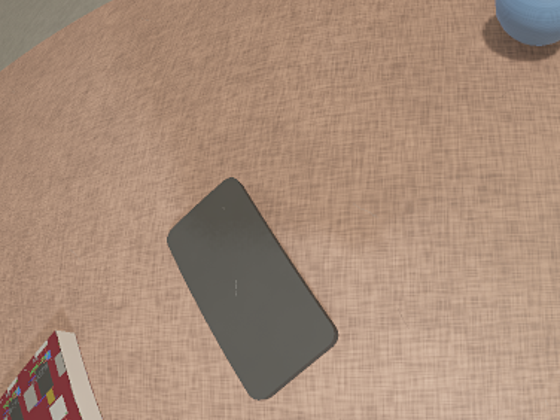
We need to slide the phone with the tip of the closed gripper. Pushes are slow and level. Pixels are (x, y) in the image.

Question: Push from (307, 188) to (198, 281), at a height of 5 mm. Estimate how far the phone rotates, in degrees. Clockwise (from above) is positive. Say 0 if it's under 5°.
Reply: -49
